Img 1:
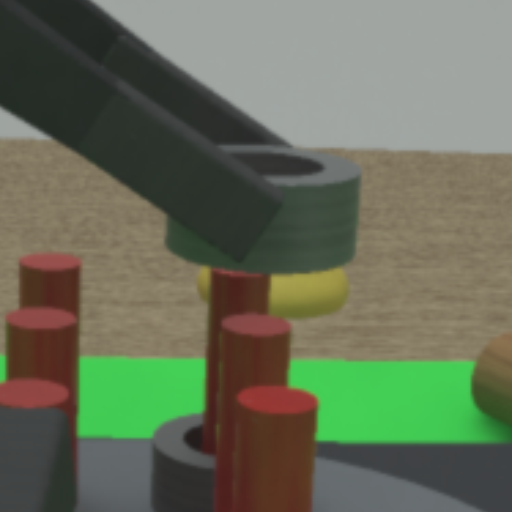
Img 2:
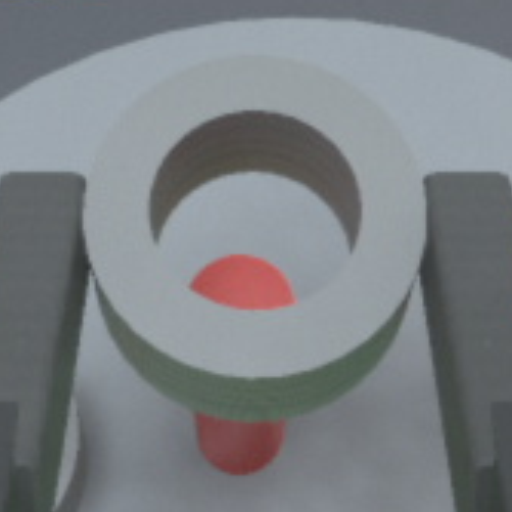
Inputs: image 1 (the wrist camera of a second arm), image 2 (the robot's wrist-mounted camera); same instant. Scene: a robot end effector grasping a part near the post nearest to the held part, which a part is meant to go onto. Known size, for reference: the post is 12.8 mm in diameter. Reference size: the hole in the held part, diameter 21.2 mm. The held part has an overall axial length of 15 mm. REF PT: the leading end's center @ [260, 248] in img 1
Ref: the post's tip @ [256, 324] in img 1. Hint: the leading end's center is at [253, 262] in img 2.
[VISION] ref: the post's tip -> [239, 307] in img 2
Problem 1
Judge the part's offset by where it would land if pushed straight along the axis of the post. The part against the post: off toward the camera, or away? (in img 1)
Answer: toward the camera
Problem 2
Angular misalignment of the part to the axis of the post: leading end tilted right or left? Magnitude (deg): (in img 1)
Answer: 0°
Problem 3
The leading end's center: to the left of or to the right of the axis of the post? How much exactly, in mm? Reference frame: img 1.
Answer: 0.1 mm left
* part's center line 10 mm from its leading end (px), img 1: [263, 193]
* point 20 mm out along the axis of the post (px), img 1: [262, 217]
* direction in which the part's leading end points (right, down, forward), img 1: [-0.07, 0.98, 0.21]
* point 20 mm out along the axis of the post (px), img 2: [238, 244]
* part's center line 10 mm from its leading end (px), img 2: [254, 227]
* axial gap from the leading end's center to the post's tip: 14.6 mm
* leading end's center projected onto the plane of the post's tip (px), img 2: [252, 307]
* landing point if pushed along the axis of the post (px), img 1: [256, 326]
